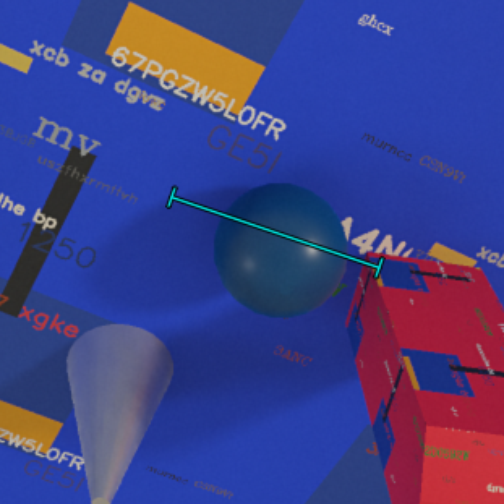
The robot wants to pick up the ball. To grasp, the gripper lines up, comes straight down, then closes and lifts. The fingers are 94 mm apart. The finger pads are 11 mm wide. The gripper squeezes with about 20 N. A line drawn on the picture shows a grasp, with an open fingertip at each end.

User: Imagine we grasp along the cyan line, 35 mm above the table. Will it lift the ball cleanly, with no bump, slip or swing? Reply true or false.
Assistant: true
